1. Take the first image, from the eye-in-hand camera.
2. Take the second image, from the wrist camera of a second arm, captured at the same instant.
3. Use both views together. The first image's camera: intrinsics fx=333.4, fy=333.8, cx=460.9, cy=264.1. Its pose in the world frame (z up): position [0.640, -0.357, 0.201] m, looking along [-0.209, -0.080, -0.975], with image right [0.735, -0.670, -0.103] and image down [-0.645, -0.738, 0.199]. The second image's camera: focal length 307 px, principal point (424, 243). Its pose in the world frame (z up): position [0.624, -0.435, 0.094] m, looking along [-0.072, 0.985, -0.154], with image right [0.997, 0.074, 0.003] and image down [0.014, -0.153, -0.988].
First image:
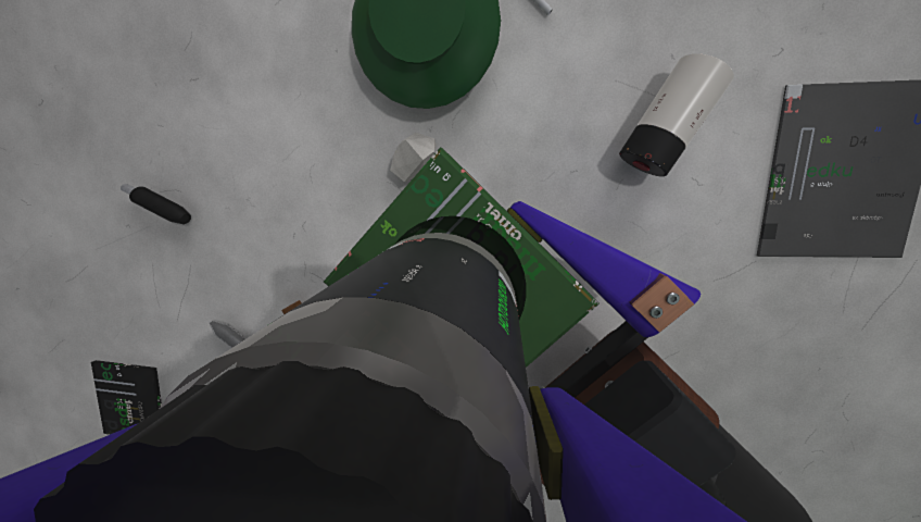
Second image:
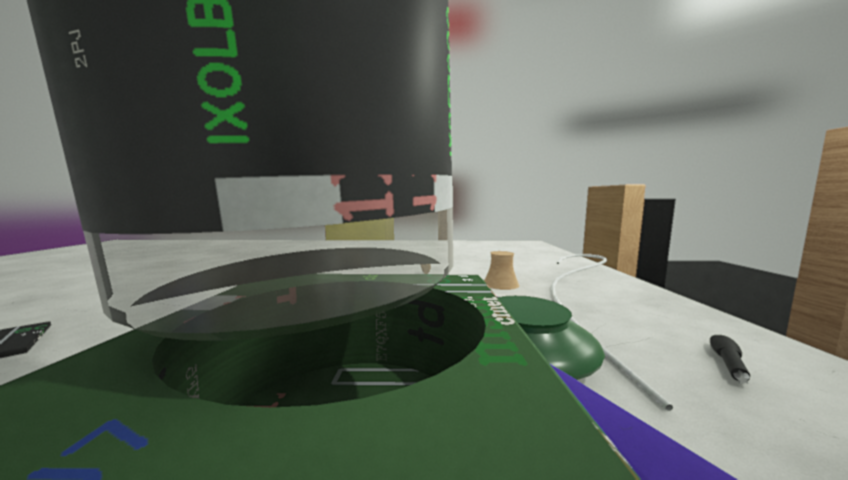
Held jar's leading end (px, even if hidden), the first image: (439, 307)
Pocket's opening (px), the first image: (451, 290)
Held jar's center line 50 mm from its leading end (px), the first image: (405, 381)
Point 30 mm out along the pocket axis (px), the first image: (437, 312)
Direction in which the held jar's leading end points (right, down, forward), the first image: [0.11, -0.25, 0.96]
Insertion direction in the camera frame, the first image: [0.13, -0.17, 0.98]
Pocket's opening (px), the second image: (341, 315)
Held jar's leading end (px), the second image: (310, 274)
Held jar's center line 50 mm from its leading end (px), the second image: (280, 6)
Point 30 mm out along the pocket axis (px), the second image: (337, 173)
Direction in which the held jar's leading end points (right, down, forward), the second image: [0.04, 0.98, 0.18]
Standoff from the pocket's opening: 9.2 mm
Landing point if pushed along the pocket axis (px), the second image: (312, 316)
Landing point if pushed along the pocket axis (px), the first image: (443, 301)

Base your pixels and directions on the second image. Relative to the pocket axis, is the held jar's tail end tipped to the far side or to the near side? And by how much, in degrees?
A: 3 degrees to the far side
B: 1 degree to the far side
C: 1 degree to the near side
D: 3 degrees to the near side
D

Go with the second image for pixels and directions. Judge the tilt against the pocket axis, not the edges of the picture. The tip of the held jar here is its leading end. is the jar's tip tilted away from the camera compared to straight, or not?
yes

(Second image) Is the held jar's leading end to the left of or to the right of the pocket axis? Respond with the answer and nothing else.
Left

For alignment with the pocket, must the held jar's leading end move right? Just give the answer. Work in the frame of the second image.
Yes

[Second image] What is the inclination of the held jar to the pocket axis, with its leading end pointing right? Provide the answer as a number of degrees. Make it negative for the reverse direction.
+3

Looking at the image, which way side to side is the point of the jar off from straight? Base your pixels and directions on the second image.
Right

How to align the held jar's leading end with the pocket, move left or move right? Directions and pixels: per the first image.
Right

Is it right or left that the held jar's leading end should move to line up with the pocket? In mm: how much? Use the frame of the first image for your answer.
Right, 3.6 mm
